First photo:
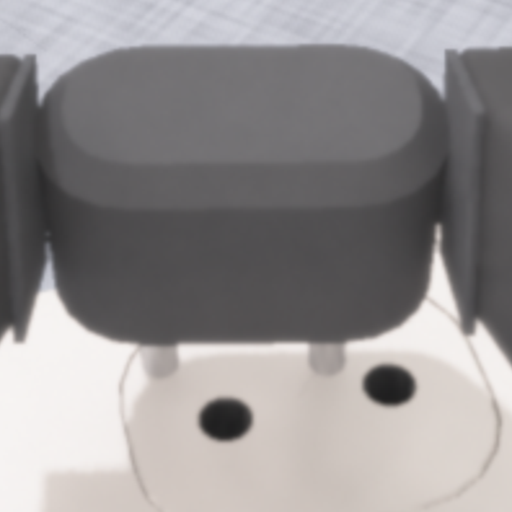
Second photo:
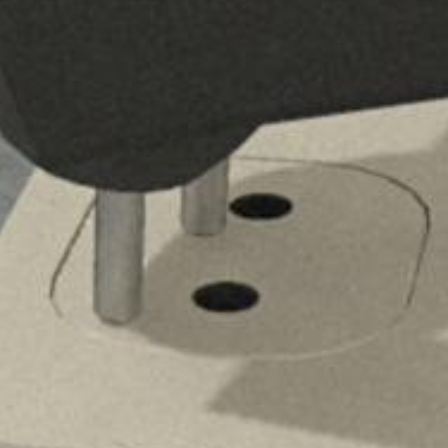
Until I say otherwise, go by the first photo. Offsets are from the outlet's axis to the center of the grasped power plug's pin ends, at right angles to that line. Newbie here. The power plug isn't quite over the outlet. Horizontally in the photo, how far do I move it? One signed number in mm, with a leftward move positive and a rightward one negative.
-7.4 mm
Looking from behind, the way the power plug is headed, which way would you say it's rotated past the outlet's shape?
Clockwise.
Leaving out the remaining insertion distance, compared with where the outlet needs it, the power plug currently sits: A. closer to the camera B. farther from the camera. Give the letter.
B
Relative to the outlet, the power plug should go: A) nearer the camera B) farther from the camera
A
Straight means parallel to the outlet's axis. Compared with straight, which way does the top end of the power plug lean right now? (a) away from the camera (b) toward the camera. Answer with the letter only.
b
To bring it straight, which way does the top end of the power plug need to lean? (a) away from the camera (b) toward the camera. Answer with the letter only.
a
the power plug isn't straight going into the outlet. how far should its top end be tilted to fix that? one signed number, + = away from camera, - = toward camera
+4°
